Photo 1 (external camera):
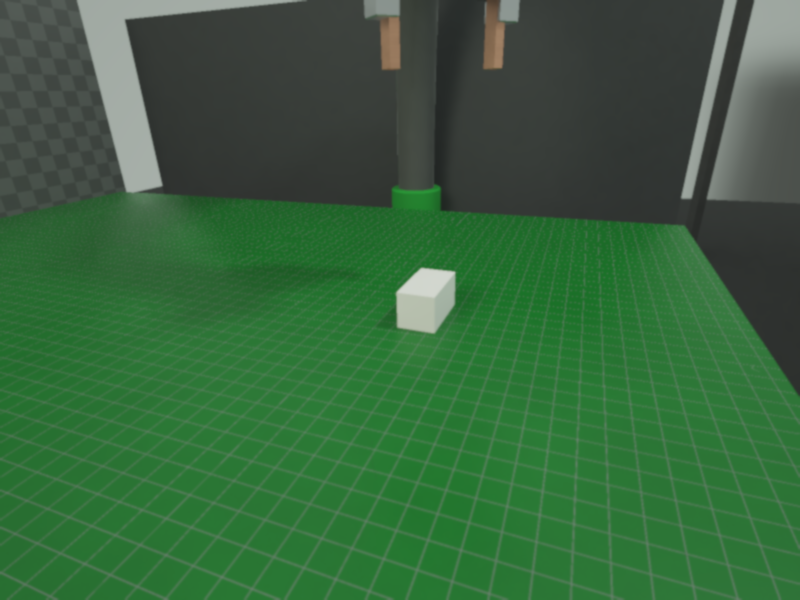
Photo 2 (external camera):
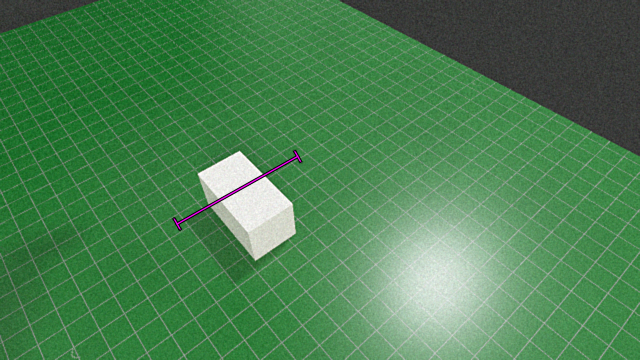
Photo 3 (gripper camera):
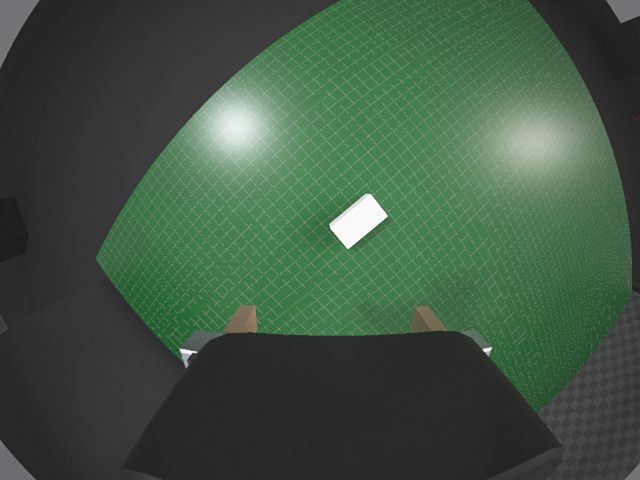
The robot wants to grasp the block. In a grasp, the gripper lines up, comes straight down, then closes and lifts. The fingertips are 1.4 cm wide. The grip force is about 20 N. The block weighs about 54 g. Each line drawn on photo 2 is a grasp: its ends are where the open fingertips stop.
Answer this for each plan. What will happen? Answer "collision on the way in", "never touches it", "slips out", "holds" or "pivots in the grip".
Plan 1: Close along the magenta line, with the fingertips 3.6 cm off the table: never touches it
